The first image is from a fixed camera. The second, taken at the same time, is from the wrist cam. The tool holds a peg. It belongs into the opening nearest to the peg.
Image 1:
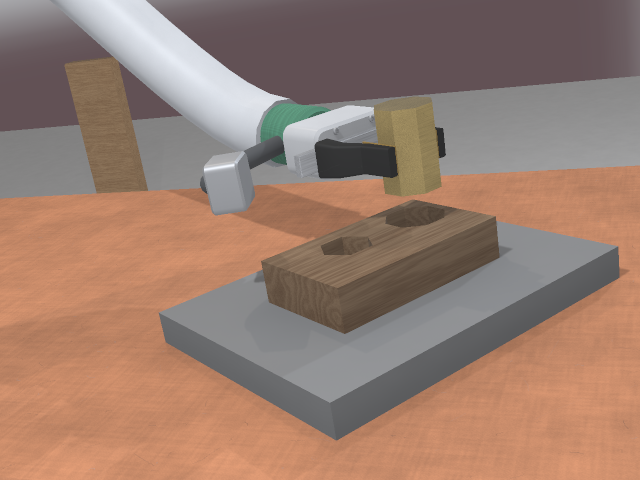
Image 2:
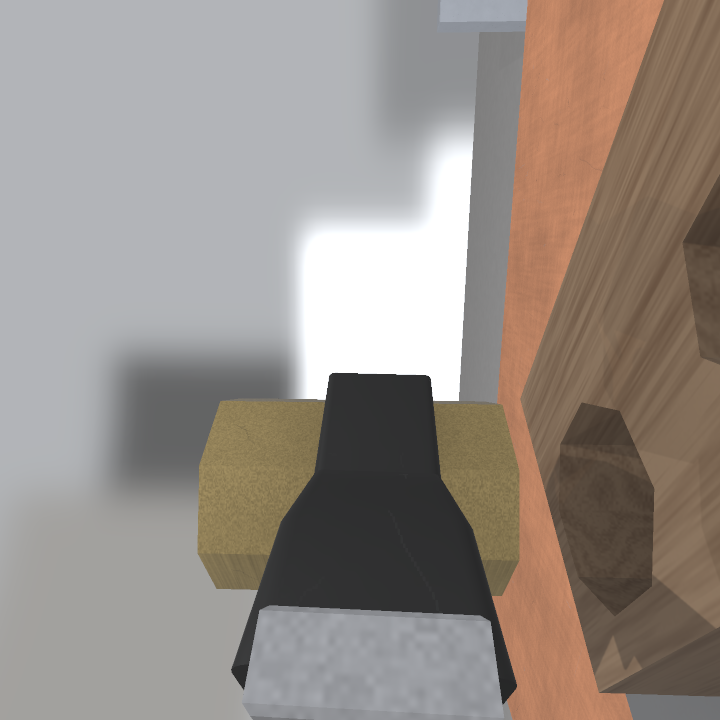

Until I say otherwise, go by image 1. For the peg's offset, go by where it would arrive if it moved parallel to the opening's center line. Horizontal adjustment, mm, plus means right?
-1.1 mm
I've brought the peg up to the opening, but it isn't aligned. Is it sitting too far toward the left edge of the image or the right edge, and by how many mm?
The right edge, 1.1 mm
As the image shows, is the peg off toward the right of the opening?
Yes
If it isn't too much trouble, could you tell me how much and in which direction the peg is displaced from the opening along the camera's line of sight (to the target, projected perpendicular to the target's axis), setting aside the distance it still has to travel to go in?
1.5 mm toward the camera
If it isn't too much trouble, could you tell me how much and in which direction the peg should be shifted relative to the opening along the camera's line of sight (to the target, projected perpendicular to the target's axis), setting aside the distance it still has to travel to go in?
1.5 mm away from the camera
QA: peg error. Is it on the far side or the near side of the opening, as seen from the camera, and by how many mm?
Near side, 1.5 mm
